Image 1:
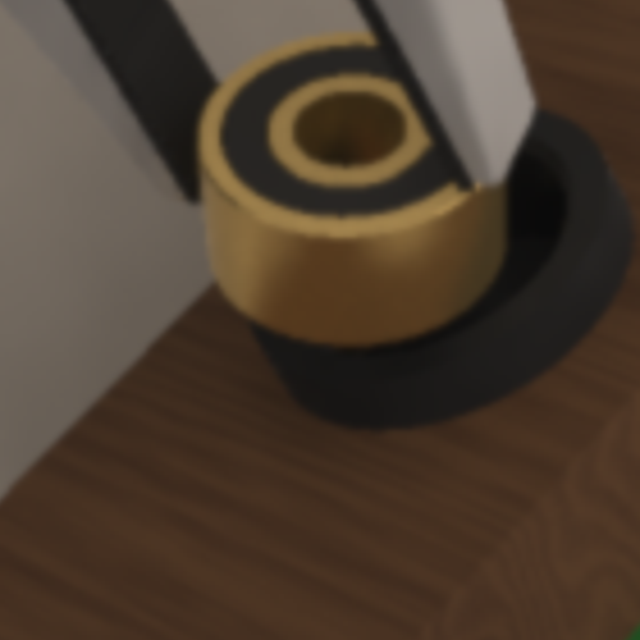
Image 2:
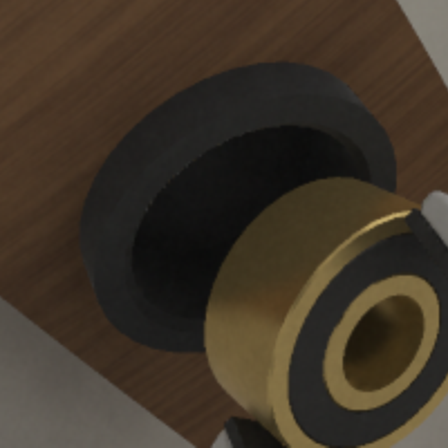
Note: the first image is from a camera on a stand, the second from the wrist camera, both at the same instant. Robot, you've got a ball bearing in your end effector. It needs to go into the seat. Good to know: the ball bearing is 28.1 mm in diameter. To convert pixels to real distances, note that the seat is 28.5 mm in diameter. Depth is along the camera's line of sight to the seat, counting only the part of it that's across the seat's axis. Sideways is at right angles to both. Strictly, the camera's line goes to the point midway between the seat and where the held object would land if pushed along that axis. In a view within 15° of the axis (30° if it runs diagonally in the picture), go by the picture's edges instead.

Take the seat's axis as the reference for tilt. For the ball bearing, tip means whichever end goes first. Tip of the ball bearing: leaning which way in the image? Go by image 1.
Left
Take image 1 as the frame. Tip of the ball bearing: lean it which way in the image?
Right
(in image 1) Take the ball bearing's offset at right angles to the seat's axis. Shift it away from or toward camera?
Away
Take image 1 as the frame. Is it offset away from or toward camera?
Toward
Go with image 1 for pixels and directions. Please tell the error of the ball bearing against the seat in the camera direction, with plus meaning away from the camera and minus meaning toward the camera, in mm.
-4.5 mm
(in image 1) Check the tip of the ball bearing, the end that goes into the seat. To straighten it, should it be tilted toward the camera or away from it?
Toward the camera
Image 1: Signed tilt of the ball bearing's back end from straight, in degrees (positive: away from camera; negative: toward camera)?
-11°
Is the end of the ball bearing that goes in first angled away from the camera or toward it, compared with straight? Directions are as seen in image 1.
away
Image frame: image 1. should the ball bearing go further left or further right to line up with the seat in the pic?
further right
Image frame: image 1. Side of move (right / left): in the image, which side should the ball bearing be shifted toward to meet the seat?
Right
